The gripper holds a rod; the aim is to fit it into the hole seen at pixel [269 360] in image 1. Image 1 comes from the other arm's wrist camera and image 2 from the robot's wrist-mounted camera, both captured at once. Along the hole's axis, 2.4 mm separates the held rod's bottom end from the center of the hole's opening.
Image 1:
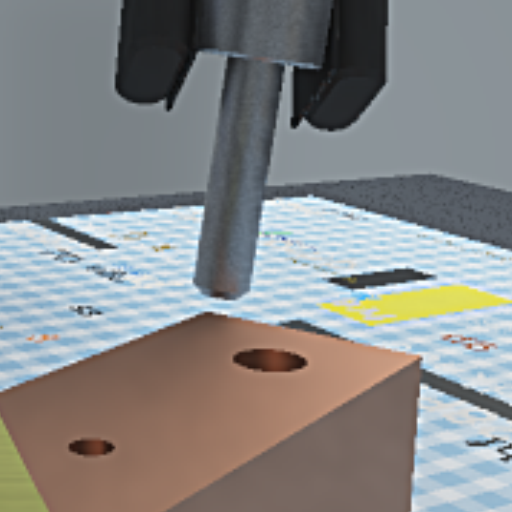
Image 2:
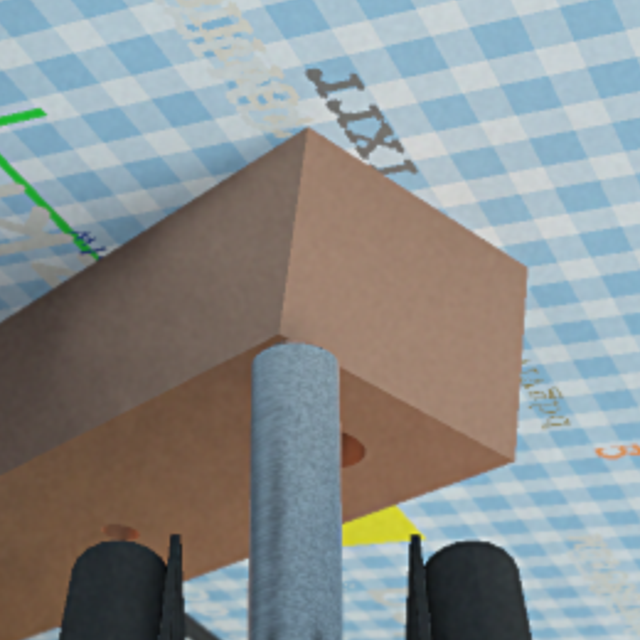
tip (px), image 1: (219,295)
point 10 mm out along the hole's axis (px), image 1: (273,288)
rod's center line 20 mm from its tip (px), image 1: (239,166)
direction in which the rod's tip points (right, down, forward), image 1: [-0.15, 0.98, 0.09]
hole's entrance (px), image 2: (321,448)
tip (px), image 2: (295,355)
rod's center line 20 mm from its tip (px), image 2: (295,533)
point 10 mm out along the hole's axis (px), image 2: (312,527)
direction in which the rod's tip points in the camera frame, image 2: [0.00, -0.88, 0.48]
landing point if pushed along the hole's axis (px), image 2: (298,335)
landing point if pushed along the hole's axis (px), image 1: (219,310)
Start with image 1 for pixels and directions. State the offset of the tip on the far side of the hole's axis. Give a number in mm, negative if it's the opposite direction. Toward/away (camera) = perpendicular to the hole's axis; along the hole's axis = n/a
+23.5
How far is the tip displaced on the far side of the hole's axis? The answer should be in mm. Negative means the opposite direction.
+23.5
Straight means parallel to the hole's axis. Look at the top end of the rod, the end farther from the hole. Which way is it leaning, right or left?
Right
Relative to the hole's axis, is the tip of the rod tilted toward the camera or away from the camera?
toward
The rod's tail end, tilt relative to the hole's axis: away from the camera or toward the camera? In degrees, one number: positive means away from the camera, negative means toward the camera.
+4.7
